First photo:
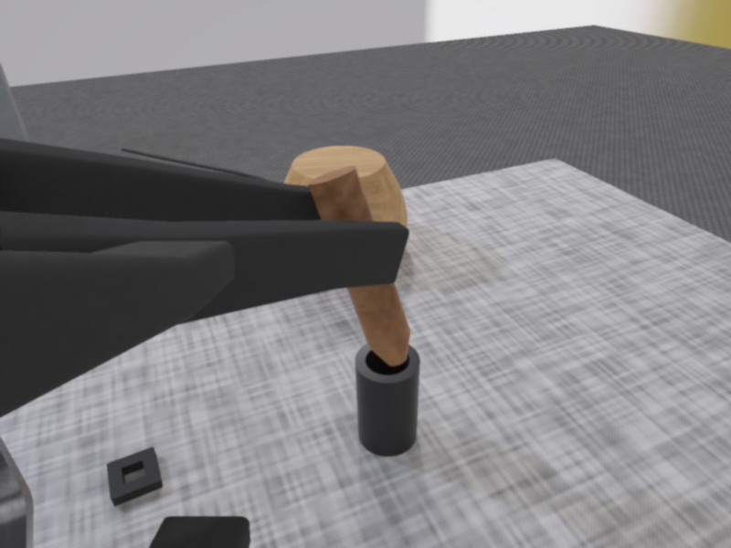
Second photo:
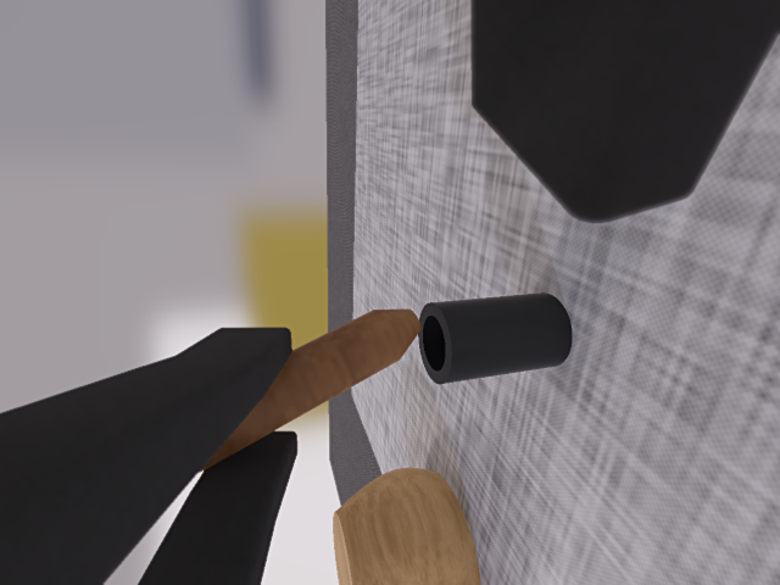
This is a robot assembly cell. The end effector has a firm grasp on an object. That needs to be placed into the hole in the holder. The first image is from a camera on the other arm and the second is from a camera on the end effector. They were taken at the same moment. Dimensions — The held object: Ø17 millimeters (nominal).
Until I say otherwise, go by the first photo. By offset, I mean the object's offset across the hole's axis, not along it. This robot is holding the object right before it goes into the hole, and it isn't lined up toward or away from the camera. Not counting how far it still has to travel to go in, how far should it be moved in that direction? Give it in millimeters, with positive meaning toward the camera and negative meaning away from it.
-8.5 mm
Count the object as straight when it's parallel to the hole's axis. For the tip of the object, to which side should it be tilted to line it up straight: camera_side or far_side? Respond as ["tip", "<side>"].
["tip", "far_side"]
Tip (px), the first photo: (396,359)
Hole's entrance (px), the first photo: (387,359)
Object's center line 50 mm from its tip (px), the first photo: (355,241)
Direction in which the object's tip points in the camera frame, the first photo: [0.31, 0.89, 0.34]
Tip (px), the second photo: (413,320)
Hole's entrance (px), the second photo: (433,343)
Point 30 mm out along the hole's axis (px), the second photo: (342,354)
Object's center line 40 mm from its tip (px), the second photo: (294,383)
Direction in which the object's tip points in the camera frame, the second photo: [0.84, -0.42, 0.34]
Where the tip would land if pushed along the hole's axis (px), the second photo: (436,317)
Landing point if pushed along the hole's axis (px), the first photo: (396,374)
